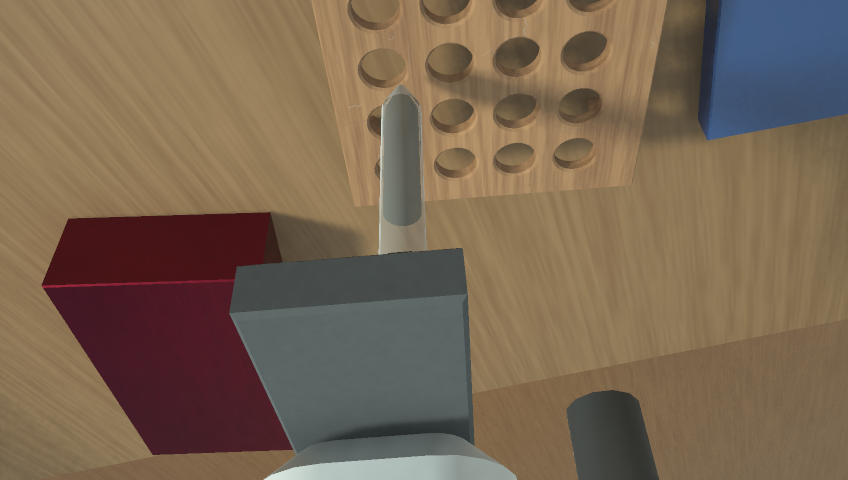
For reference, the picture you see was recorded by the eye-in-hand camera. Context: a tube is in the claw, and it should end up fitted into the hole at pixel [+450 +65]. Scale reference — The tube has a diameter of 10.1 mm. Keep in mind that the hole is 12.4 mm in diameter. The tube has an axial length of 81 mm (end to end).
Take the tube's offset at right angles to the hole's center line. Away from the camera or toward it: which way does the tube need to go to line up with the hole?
toward
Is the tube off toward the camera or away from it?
away
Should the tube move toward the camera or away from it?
toward
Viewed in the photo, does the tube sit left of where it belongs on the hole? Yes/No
Yes
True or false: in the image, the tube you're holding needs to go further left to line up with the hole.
False
